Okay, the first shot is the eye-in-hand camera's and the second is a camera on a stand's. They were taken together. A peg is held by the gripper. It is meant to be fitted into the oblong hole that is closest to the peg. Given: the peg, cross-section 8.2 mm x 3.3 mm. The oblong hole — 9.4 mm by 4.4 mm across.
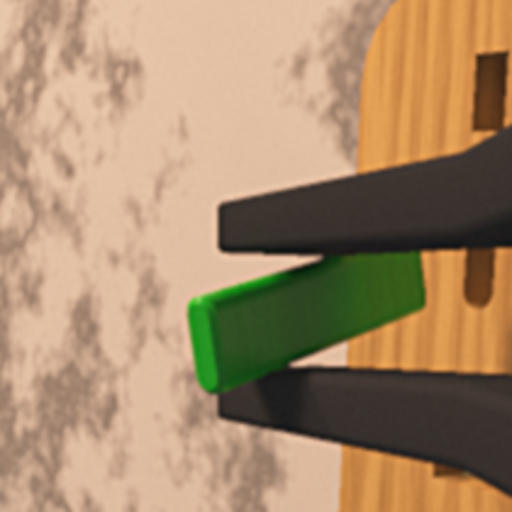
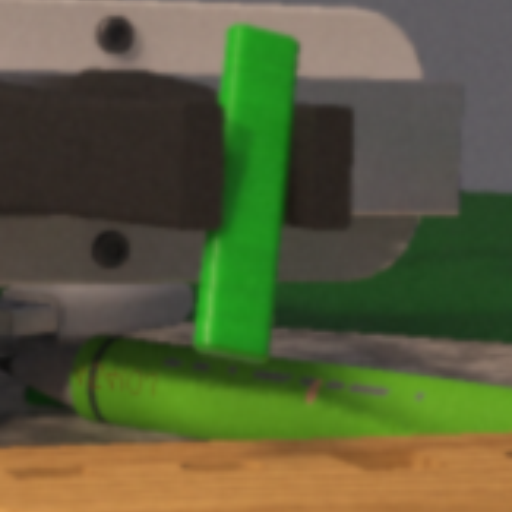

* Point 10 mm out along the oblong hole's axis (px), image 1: (411, 263)
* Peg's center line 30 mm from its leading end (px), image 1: (232, 336)

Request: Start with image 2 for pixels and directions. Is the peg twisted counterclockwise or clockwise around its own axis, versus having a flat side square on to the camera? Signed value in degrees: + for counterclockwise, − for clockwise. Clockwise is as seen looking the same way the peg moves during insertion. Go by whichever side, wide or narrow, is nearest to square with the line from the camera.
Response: 27
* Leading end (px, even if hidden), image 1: (412, 272)

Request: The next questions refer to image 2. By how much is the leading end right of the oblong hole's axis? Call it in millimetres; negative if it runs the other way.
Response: 0
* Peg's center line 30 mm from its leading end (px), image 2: (260, 70)
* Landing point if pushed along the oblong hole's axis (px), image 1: (487, 274)
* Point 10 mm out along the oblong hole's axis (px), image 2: (227, 367)

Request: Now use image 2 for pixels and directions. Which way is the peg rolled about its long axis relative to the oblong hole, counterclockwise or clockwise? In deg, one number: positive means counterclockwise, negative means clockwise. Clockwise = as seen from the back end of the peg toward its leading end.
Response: 4

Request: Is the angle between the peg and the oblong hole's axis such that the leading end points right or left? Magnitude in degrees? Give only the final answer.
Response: Left, 3°

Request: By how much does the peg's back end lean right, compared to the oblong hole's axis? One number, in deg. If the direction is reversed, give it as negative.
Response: 3
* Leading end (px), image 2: (231, 356)

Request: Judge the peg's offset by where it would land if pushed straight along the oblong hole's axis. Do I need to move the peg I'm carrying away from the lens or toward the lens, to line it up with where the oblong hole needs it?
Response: I need to move it toward the lens.

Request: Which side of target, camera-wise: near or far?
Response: Far.
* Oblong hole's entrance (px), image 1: (479, 266)
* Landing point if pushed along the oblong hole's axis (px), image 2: (226, 463)
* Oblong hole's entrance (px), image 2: (224, 466)
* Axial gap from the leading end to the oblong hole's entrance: 11 mm

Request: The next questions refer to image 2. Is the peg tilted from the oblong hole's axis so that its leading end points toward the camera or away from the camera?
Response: Toward
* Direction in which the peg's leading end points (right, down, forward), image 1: [0.57, -0.20, 0.80]

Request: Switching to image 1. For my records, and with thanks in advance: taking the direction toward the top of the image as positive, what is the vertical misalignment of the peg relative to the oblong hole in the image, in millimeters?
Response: -1 mm

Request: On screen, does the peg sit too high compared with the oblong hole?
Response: No

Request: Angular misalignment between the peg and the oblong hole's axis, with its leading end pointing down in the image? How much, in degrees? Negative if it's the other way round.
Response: -11

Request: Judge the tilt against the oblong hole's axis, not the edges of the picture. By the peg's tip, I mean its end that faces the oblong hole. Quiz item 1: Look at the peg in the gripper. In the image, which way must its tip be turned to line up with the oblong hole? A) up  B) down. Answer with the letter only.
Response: B
